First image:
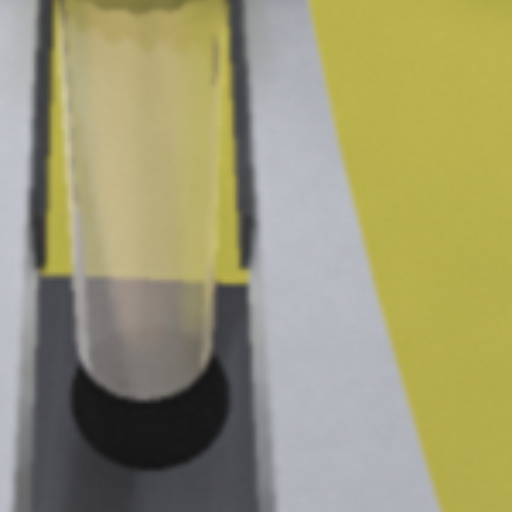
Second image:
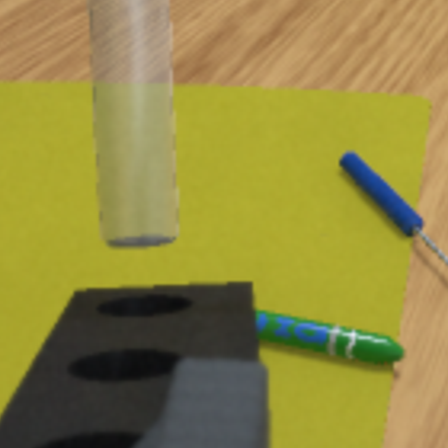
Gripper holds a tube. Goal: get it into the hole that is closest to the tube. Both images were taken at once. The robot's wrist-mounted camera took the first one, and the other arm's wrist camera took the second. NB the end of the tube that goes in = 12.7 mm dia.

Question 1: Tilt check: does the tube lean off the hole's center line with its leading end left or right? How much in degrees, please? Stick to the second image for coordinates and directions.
0 degrees

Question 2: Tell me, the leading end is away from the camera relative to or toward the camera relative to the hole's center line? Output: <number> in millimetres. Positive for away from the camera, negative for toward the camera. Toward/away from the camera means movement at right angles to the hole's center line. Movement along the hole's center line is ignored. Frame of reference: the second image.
-0.5

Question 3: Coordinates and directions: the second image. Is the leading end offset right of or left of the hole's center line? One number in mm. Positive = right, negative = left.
-0.2
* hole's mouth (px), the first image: [150, 396]
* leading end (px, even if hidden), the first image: [144, 343]
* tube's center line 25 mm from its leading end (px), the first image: [143, 200]
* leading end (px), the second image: [139, 241]
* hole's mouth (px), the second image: [144, 305]
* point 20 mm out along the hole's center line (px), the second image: [137, 183]
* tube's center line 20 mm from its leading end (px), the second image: [133, 117]
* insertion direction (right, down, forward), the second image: [0.02, 0.96, 0.29]
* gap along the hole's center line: 10.6 mm
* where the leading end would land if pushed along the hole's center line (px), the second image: [143, 306]
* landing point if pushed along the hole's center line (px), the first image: [145, 395]
